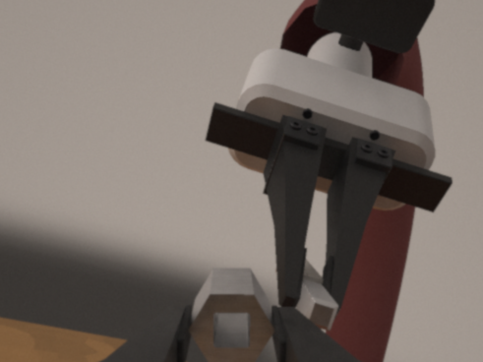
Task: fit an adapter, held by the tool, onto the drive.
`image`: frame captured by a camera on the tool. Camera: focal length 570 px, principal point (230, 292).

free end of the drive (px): (321, 315)
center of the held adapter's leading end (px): (231, 298)
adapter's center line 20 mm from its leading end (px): (231, 318)
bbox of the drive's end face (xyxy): [306, 300, 336, 329]
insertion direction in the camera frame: [0.02, -0.19, 0.98]
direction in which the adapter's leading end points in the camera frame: [0.00, -0.27, 0.96]
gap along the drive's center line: 5.2 mm
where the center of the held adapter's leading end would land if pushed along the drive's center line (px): (232, 295)
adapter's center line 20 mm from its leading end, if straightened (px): (230, 312)
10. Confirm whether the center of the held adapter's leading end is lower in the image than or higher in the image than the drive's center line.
higher
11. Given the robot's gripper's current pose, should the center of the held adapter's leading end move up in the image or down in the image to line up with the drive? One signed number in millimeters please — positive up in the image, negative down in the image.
-6.5
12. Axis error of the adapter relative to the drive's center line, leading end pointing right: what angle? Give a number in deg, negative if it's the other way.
-1
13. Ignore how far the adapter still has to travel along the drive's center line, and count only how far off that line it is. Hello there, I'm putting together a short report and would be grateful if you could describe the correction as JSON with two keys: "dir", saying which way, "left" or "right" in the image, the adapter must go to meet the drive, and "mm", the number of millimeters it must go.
{"dir": "right", "mm": 29.6}
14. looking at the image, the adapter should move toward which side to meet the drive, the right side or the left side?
the right side
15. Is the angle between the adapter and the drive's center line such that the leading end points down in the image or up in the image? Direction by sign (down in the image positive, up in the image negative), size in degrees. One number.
-5
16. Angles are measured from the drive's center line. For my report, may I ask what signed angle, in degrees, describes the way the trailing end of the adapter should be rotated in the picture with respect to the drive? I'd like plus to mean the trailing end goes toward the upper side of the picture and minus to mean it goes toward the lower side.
+5°
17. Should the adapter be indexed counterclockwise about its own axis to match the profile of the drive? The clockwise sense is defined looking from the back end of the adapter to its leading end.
no
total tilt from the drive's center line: 5°
